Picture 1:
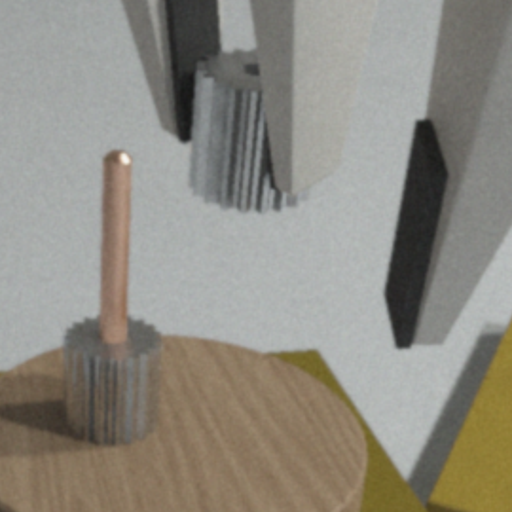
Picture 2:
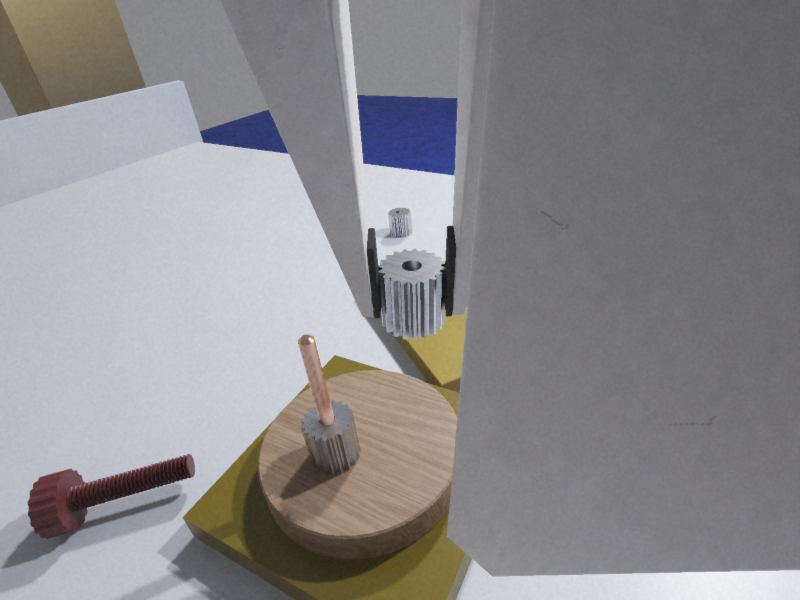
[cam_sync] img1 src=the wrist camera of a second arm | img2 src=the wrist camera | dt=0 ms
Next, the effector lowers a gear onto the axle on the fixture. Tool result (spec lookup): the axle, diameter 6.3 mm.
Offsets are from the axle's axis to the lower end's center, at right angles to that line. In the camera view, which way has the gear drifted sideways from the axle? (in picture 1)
To the right
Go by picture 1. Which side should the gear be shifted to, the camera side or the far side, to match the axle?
The far side, 31.1 mm.
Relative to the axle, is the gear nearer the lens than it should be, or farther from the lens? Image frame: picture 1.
Nearer
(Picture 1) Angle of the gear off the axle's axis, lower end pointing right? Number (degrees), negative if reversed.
-1
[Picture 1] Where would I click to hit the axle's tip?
(117, 152)
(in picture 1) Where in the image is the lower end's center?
(248, 187)
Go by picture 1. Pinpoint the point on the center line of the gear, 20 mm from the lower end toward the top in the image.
(259, 83)
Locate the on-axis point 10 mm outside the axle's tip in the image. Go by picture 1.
(118, 106)
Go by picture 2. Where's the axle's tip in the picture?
(305, 337)
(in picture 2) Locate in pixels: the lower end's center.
(413, 319)
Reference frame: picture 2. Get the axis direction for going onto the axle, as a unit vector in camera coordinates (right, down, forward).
[0.10, 0.83, 0.55]
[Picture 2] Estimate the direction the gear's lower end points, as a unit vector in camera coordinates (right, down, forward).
[0.04, 0.81, 0.58]
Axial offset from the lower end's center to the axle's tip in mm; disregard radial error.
5.6 mm
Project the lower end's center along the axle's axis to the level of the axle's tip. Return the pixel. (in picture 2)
(414, 331)
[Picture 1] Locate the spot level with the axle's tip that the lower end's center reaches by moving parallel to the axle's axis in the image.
(246, 215)
